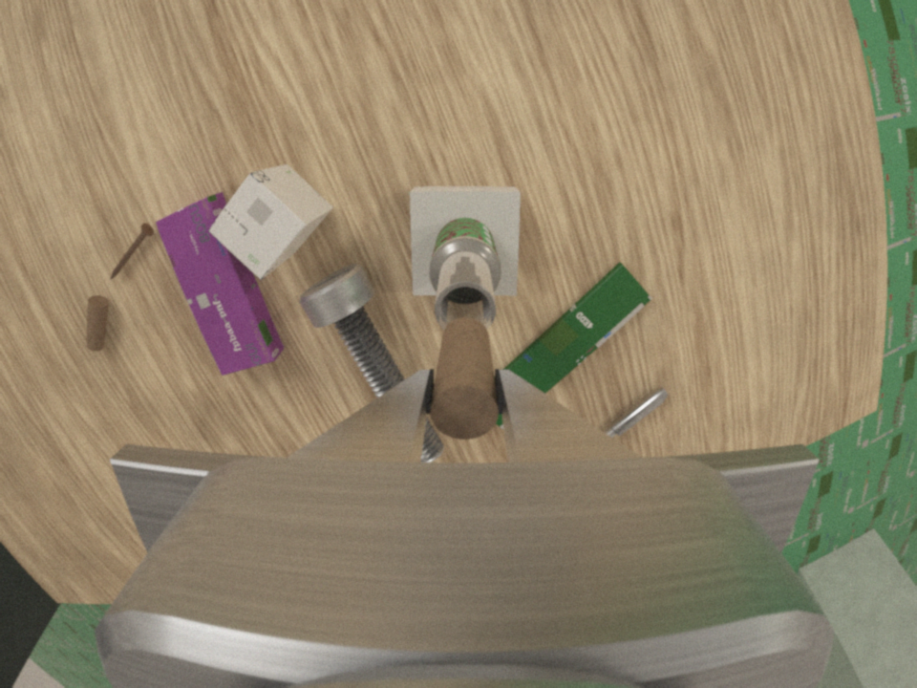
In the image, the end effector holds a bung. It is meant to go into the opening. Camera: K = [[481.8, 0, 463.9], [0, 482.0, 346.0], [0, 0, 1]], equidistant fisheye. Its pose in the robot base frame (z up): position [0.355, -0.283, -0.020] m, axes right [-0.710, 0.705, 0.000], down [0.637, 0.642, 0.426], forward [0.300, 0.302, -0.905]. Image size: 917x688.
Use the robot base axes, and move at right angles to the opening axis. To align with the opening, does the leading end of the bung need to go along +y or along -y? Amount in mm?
-y, 3.4 mm
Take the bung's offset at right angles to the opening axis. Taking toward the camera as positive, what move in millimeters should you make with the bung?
4.7 mm
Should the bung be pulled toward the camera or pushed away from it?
pulled
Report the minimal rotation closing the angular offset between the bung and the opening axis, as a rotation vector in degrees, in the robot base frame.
[3, -3, 0]
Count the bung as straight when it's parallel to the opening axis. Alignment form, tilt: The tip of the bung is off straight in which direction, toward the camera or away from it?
The tip is off straight by 4° toward the camera.
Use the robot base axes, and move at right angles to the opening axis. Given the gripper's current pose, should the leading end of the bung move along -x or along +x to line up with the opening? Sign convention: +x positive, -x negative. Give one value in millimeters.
-3.2
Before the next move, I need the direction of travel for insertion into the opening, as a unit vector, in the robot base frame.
[0.00, 0.00, -1.00]
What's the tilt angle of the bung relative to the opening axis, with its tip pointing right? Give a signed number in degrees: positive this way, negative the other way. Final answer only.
1
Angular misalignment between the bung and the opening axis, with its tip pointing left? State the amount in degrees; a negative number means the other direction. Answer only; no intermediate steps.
-1
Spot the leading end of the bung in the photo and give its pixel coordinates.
(465, 338)
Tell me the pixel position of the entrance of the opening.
(465, 310)
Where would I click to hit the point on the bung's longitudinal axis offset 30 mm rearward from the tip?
(464, 397)
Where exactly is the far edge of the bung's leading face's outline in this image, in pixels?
(465, 358)
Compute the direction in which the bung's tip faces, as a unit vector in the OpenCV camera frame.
[0.01, -0.49, 0.87]
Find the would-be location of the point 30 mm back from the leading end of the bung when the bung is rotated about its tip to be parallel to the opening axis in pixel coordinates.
(466, 389)
